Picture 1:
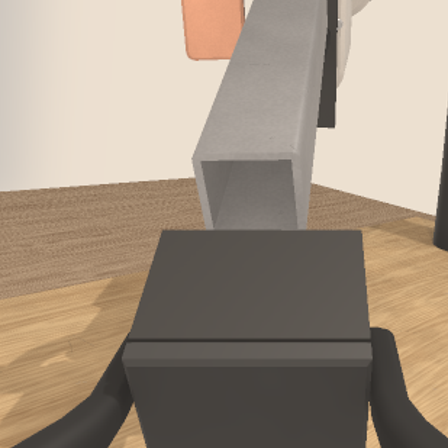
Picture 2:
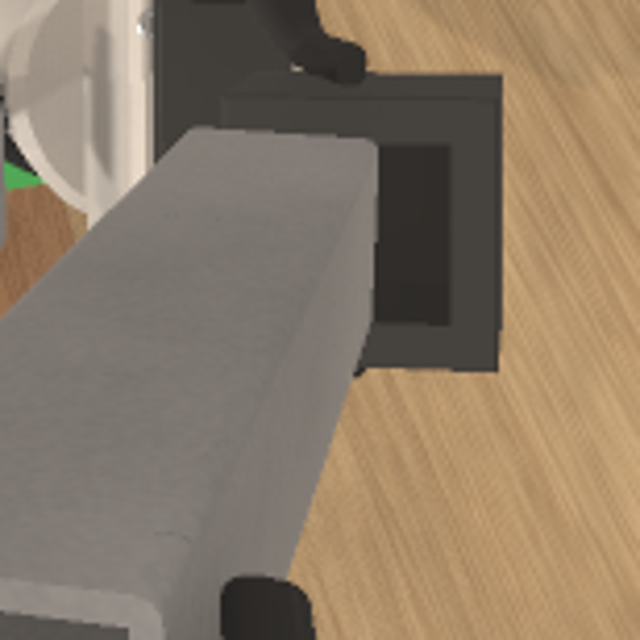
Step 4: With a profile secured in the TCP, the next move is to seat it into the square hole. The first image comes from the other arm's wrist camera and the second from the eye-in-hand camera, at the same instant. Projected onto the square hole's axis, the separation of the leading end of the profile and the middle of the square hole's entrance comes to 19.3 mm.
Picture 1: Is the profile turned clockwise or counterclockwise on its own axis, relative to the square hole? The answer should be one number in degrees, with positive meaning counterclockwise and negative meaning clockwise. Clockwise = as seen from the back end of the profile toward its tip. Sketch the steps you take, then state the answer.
Across its tip, its midline runs from (199, 196) to (303, 195)
Matched to the square hole, that would run from (198, 194) to (303, 197)
So it's rolled about 3° clockwise
Final answer: -3
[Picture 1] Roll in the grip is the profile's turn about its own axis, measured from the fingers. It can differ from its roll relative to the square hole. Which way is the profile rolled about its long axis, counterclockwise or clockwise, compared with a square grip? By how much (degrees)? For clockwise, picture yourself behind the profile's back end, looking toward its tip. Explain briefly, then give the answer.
Across its tip, its midline runs from (199, 196) to (303, 195)
Square in the fingers, that would run from (198, 194) to (303, 197)
So it's rolled about 3° clockwise
Final answer: Clockwise, 3 degrees
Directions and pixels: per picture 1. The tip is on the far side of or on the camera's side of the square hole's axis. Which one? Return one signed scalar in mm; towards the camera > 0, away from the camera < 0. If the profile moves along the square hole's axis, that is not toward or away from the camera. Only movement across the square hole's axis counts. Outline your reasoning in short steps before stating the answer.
Picture 1: tip at (250, 196), square hole at (267, 296)
Picture 2: tip at (277, 229), square hole at (358, 233)
Let g be the gap along the axis, d the offset away from picture 1's camera, and s the offset to the right in picture 1
s ≈ -5.0 mm
In picture 1 it looks 18.2 mm out along the axis: 0.74 g - 0.67 d - 0.02 s = 18.2
In picture 2 it looks -7.5 mm across the axis (right is positive): 0.82 d + 0.57 s = -7.5
Solving: g = 19.3 mm, d = -5.7 mm
Final answer: 5.7
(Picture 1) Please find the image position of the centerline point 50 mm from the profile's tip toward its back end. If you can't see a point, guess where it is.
(279, 73)
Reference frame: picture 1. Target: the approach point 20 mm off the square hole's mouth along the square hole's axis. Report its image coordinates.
(274, 219)
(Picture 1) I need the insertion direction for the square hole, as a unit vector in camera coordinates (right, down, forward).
[0.00, 0.55, -0.83]
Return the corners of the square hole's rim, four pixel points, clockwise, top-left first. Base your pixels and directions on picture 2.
(268, 141), (450, 144), (450, 326), (269, 318)
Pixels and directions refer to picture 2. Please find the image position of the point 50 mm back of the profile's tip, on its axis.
(178, 395)
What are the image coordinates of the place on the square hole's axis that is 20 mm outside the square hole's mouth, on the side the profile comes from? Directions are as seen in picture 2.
(338, 272)
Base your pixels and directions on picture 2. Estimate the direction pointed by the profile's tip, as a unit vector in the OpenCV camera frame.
[0.22, -0.15, 0.96]
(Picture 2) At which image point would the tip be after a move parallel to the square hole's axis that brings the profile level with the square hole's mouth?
(302, 195)
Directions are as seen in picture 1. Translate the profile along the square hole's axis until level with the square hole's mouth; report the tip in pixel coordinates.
(239, 270)
